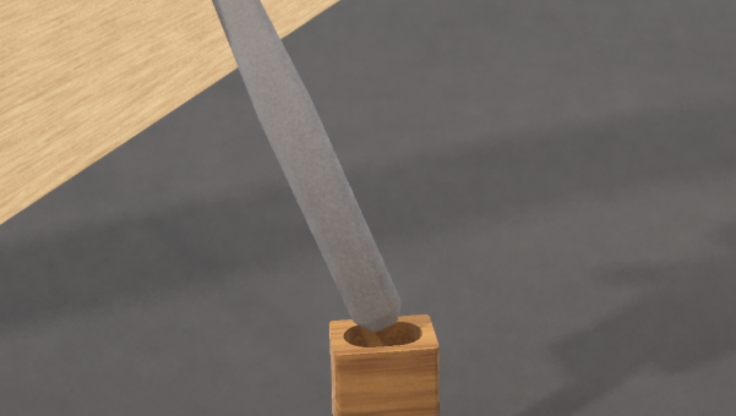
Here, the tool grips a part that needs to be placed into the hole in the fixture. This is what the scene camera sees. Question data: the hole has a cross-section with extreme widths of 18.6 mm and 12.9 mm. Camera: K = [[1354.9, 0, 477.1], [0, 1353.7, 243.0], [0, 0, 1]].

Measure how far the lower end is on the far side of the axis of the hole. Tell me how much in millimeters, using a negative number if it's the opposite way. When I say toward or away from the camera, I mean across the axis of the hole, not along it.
+2.0
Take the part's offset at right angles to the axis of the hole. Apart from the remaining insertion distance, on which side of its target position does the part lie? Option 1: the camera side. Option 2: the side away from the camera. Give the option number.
2
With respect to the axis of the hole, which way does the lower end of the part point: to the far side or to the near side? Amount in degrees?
far side, 2°
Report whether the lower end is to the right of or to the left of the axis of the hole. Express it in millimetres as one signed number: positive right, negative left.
+0.1
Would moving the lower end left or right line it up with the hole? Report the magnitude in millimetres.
left, 0.1 mm
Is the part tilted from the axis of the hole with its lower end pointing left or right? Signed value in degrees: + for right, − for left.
+21
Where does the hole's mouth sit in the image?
[383, 334]
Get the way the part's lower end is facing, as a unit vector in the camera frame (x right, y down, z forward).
[0.34, 0.84, 0.41]
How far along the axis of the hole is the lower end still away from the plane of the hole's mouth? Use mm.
1.4 mm
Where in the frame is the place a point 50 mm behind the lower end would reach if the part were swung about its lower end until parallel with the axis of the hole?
[378, 121]
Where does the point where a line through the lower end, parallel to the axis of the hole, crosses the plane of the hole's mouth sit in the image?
[383, 330]
